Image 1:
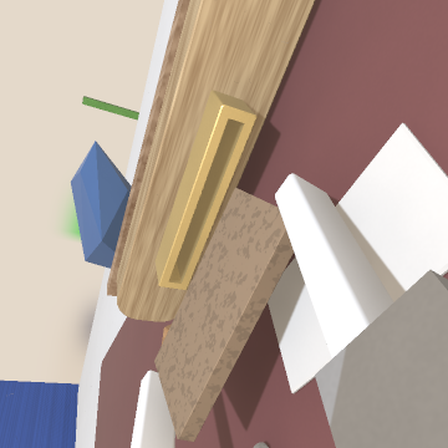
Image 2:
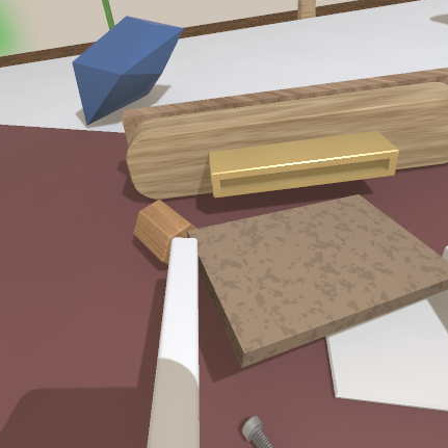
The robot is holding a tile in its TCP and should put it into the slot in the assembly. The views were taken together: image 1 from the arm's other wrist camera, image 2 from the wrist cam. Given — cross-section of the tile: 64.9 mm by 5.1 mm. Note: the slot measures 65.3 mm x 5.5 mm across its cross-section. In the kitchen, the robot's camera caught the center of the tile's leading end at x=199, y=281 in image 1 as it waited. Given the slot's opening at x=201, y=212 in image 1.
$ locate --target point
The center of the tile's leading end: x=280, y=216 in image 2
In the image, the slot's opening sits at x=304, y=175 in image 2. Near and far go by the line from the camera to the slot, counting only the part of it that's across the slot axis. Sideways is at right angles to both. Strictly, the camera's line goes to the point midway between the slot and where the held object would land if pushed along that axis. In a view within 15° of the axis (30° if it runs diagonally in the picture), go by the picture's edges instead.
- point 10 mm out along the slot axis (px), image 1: x=207, y=227
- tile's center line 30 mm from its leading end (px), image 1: x=228, y=323
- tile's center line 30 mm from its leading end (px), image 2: x=343, y=288

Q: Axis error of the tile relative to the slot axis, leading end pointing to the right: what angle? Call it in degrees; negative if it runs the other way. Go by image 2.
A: -16.9
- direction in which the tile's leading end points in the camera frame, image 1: [-0.28, -0.37, 0.88]
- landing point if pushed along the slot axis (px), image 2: x=266, y=180
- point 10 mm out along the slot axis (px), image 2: x=312, y=191
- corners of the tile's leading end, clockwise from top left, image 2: x=187, y=230, x=358, y=194, x=354, y=205, x=186, y=243
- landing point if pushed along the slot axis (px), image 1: x=189, y=246
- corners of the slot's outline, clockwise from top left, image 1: x=228, y=118, x=244, y=123, x=181, y=283, x=168, y=281

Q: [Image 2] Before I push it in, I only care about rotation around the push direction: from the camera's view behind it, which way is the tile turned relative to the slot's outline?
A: Clockwise
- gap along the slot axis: 21 mm

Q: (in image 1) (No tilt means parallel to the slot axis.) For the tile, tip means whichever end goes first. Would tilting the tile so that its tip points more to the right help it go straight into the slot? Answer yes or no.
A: yes

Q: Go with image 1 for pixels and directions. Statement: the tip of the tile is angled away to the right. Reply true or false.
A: false

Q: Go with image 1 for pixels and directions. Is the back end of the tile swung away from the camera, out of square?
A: No
